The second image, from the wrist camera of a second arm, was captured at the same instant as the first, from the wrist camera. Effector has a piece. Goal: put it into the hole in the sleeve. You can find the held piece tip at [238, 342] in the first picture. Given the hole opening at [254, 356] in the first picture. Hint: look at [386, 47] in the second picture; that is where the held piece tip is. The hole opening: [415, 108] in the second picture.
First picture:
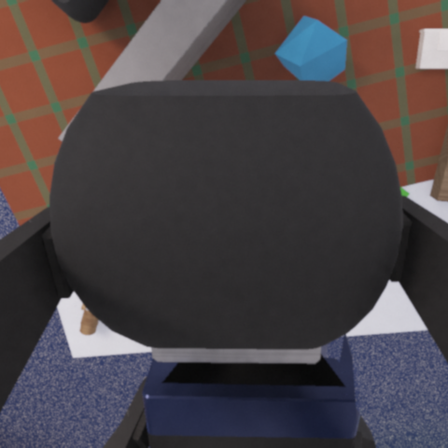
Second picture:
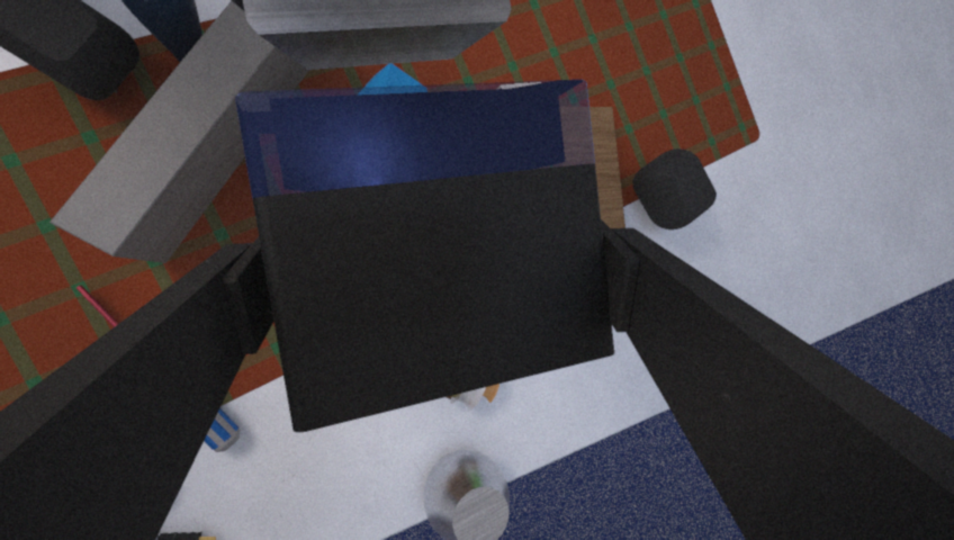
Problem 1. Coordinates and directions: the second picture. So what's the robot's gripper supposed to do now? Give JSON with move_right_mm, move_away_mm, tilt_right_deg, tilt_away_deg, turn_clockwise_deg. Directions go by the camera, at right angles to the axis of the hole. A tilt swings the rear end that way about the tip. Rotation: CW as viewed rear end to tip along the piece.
{"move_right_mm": 3.0, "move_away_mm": 4.6, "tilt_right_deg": 3, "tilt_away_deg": -2, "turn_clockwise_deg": -1}
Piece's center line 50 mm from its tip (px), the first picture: [231, 119]
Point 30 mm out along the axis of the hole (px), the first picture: [258, 251]
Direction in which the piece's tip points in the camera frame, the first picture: [0.00, 0.92, 0.40]
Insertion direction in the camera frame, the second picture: [0.13, 0.99, 0.10]
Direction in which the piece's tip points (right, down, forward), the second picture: [0.18, 0.98, 0.07]
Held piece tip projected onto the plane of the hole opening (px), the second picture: [394, 102]
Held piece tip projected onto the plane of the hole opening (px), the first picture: [238, 368]
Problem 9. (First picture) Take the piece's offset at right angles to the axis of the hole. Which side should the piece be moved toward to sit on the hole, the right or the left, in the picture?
right
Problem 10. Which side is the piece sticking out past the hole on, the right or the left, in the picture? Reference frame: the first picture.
left
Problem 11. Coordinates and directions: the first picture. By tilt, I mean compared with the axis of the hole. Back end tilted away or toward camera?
away
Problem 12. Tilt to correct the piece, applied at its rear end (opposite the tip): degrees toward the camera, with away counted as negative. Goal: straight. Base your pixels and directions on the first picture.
2.6°
